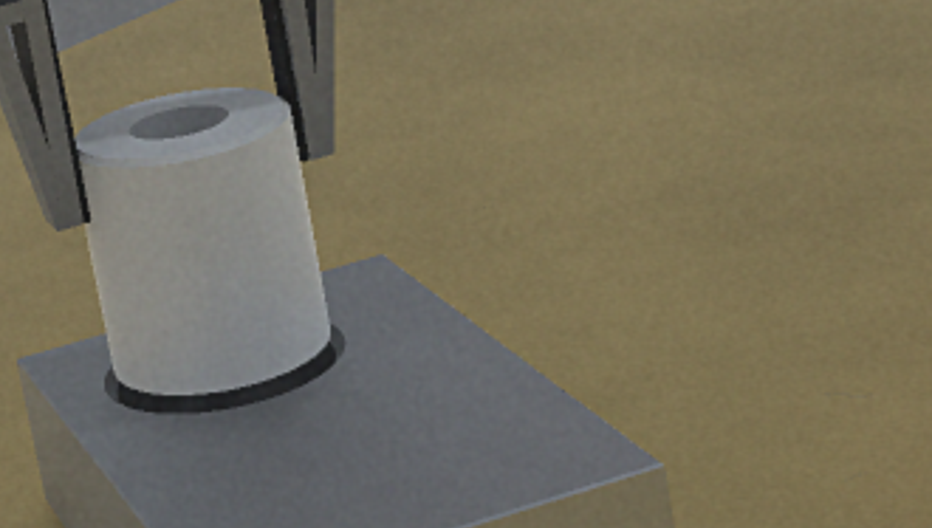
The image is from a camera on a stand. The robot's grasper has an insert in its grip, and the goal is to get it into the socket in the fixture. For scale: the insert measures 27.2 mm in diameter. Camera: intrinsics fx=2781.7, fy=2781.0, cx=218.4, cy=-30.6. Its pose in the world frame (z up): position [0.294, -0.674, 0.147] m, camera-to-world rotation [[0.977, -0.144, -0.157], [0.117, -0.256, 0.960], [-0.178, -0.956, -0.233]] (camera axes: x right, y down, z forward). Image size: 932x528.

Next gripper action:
It's lined up and straight, so guide it straight in.
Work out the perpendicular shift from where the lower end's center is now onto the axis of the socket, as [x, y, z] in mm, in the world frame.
[0.0, 0.0, 0.0]
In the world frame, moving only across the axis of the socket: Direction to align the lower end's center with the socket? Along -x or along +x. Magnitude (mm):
0.0 mm
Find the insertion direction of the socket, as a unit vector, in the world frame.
[0.00, 0.00, -1.00]
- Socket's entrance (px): (224, 361)
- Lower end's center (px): (222, 349)
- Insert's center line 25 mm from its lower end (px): (185, 158)
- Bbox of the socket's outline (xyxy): [116, 318, 334, 408]
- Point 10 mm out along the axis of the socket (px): (210, 286)
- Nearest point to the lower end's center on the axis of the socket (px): (222, 349)
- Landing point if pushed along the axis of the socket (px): (224, 361)
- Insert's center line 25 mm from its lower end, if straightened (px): (185, 158)
